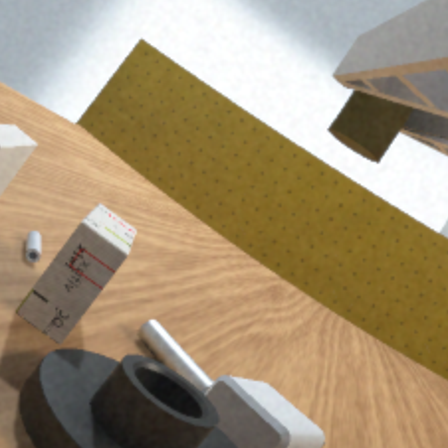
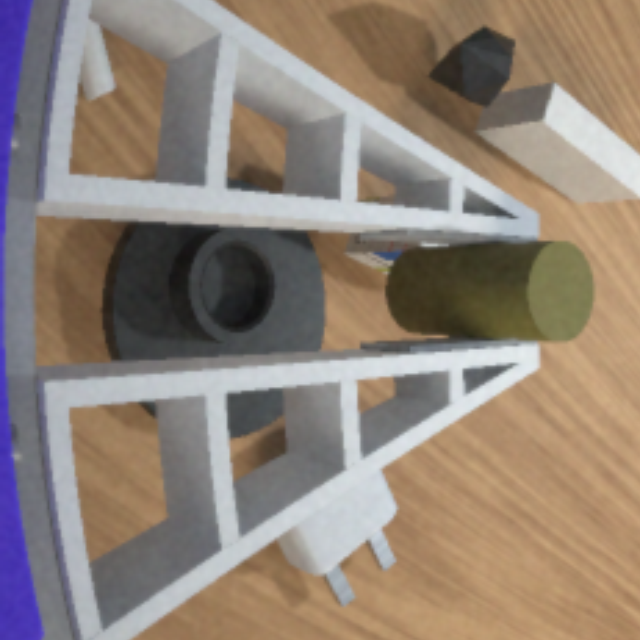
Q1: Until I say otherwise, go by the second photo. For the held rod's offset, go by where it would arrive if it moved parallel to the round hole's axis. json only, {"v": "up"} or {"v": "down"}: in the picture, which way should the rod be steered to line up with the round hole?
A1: {"v": "up"}

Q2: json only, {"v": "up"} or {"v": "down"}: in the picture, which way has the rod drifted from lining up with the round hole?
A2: {"v": "down"}

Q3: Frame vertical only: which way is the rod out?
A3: Toward the bottom
